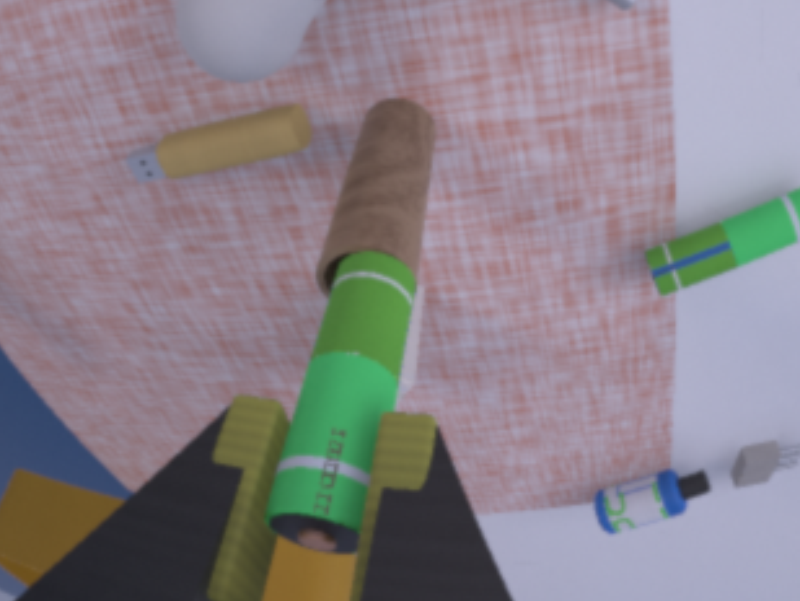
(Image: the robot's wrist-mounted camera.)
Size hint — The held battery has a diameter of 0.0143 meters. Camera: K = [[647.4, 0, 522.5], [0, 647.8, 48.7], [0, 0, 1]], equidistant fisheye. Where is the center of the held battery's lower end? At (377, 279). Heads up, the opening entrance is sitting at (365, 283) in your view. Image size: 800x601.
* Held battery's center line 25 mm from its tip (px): (350, 390)
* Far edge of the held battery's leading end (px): (372, 304)
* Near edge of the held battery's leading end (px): (382, 251)
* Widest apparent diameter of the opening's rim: 85 px
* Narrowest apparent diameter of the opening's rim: 58 px
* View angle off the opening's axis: 46 deg
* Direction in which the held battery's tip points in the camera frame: [0.00, -0.41, 0.91]
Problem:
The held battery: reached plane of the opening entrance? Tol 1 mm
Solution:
Yes
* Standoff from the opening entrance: 0.4 mm
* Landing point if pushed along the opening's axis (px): (377, 277)
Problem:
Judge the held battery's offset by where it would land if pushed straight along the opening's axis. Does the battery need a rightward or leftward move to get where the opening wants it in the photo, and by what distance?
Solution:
Leftward, 1.9 mm
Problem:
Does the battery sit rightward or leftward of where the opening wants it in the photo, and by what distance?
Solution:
Rightward, 1.9 mm
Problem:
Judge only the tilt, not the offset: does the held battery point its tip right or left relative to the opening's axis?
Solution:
Right
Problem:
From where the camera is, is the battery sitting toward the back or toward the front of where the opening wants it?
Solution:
front
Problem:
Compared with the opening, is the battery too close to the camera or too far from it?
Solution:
Too close
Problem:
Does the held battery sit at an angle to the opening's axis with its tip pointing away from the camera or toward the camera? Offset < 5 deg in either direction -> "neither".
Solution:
neither
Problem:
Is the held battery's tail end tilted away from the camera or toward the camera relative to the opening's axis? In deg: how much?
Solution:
1 deg away
